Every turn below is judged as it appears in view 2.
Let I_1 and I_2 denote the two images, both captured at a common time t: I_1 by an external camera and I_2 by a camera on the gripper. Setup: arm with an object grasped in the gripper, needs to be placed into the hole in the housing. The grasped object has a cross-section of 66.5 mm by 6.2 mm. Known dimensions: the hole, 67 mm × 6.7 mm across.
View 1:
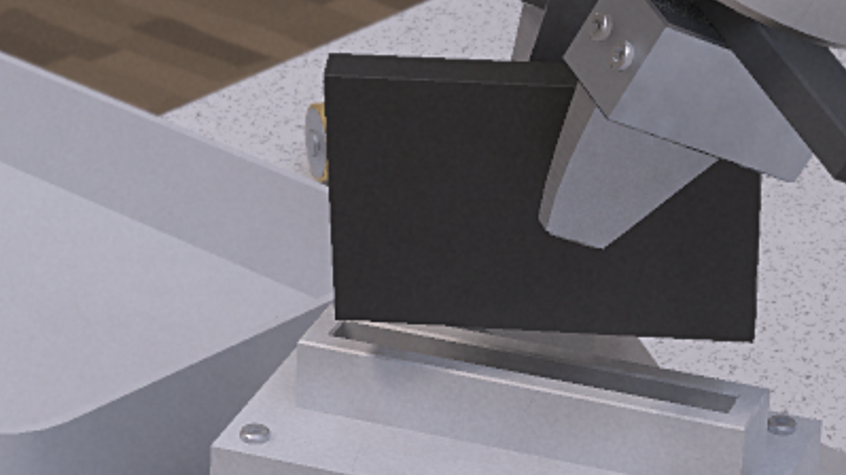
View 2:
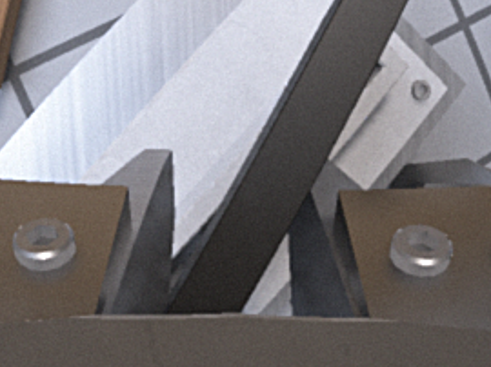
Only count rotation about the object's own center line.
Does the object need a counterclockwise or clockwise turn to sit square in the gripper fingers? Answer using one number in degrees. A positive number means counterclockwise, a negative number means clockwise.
28.1
